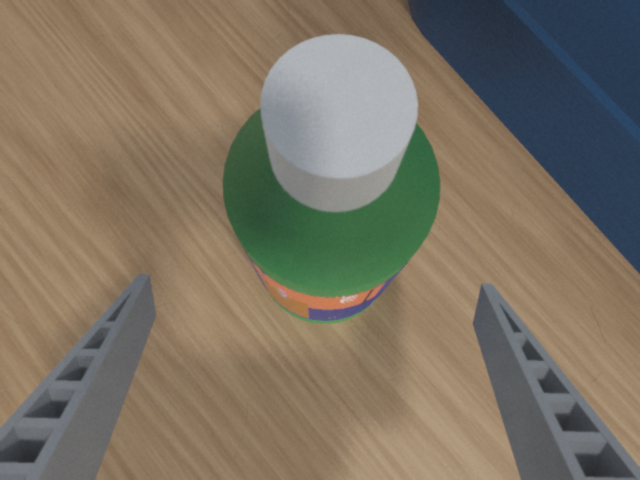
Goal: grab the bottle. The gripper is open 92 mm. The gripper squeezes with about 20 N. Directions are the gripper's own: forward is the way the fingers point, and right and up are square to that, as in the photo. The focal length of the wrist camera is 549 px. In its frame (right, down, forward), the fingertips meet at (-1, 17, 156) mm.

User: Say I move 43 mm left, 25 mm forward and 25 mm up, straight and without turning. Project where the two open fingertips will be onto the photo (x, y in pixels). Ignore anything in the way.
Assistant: (19, 173) and (327, 182)

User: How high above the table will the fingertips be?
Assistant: 69 mm

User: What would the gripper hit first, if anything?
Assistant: The bottle

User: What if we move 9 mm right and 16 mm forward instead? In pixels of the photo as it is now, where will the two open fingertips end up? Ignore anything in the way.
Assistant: (196, 264) and (493, 273)

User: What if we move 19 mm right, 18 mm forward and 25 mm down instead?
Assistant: (233, 324) and (506, 331)
